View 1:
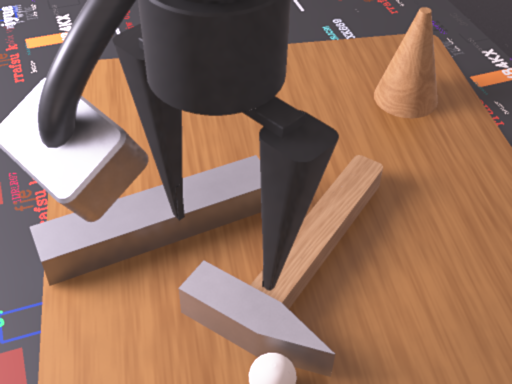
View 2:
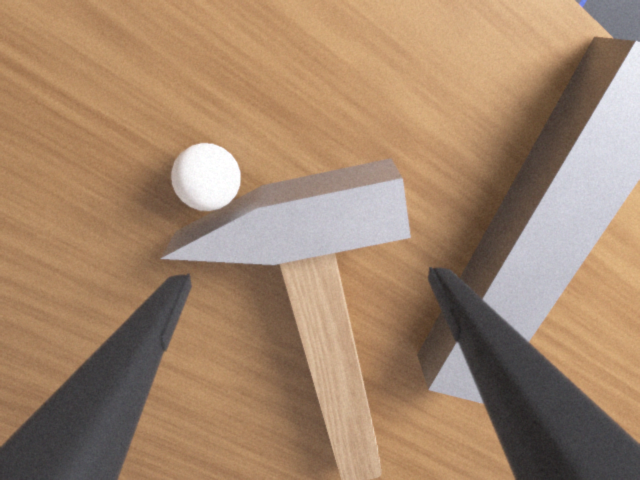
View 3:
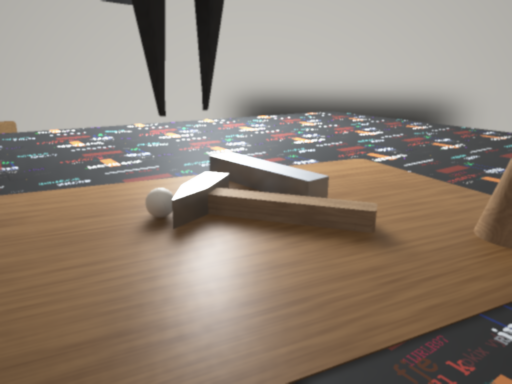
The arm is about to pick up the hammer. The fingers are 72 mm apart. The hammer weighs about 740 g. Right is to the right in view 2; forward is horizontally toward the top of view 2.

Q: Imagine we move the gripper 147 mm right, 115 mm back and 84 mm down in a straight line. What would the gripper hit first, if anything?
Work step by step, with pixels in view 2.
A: Path of the gripper's tip: [310, 276] to [562, 365]
Height above the table: 107 mm to 22 mm
After 185 mm, a finger hits the solid steel bar at [484, 366].
Answer: The solid steel bar
